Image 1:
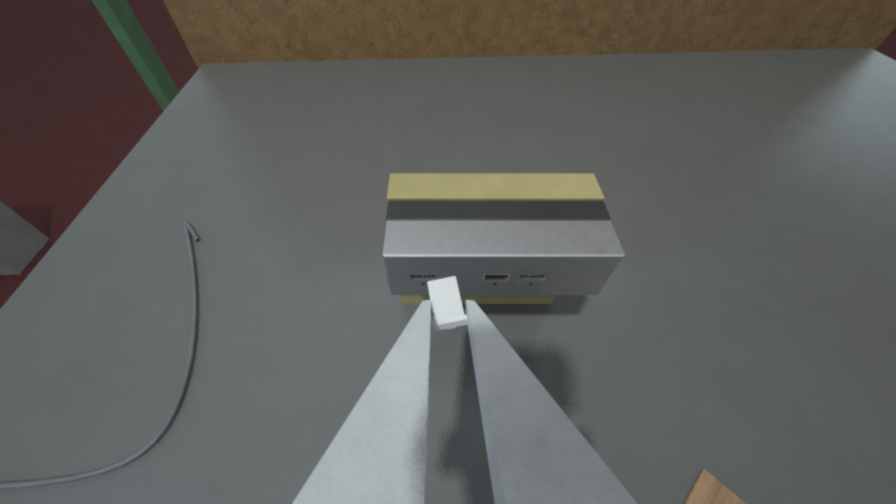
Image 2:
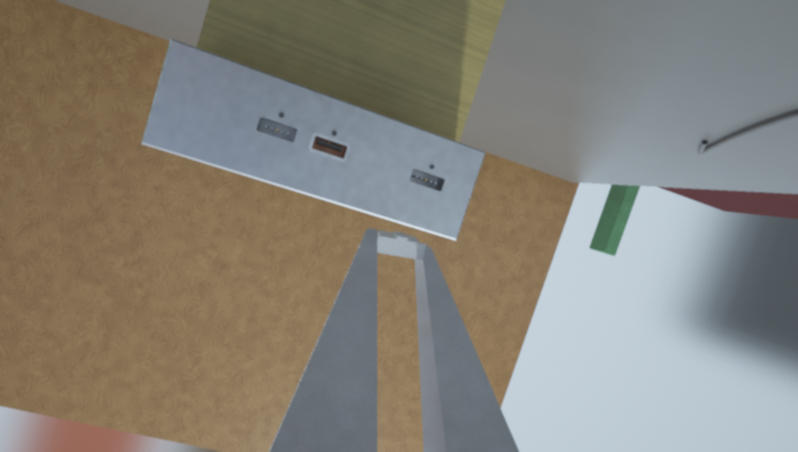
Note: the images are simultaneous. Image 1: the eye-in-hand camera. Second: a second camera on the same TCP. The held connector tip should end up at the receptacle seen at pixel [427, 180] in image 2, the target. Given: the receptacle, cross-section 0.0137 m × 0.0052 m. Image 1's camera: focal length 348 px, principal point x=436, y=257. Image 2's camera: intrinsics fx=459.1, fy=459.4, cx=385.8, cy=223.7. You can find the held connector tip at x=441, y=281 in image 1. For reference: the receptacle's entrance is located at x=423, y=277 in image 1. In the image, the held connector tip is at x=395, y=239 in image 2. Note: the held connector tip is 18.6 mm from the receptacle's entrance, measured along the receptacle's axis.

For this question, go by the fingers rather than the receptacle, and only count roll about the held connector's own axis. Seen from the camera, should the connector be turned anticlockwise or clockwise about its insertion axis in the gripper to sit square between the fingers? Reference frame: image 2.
Clockwise

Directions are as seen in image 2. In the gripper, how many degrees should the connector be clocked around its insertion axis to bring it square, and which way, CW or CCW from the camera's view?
8° CW

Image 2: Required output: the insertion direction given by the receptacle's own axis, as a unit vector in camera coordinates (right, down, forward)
[-0.19, -0.13, 0.97]

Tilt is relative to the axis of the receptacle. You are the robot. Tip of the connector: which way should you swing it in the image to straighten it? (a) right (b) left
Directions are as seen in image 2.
b

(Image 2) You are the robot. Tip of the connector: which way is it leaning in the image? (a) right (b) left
a

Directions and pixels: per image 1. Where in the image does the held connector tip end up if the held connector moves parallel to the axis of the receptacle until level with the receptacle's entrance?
x=441, y=249

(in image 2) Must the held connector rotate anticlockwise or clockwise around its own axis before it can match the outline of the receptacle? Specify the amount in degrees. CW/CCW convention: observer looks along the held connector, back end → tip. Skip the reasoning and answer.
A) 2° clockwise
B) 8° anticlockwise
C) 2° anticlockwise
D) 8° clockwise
D

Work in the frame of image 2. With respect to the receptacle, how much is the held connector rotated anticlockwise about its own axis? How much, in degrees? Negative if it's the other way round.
8

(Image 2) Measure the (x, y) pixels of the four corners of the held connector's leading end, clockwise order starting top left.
x=378, y=230, x=414, y=236, x=412, y=249, x=375, y=242

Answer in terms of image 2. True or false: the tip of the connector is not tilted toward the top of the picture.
True

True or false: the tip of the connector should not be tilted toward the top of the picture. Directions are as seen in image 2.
False

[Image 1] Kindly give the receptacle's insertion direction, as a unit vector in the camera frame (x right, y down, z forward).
[0.00, -0.78, 0.62]

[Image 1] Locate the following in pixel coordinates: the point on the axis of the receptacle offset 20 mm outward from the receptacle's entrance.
x=422, y=310

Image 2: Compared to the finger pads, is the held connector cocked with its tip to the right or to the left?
Right

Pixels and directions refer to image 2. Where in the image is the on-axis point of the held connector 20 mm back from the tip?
x=400, y=247

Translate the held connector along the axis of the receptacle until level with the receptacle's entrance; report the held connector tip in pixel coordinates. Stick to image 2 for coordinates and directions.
x=385, y=231

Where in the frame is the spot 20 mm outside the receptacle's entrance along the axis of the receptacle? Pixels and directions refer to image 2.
x=443, y=182

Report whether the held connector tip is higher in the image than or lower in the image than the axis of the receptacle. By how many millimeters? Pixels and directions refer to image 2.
Lower, 19.7 mm

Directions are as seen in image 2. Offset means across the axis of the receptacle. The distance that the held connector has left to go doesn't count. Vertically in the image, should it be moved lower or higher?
Higher

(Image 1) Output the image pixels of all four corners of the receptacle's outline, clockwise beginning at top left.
x=410, y=274, x=435, y=274, x=435, y=280, x=410, y=280

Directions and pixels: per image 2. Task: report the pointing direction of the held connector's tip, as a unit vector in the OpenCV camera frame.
[-0.05, -0.08, 1.00]

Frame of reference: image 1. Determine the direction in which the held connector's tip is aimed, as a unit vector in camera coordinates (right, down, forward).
[-0.15, -0.78, 0.61]

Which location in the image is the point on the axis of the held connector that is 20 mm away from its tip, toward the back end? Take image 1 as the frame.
x=449, y=320

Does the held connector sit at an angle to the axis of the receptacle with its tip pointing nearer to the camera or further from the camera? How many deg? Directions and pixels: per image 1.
0°
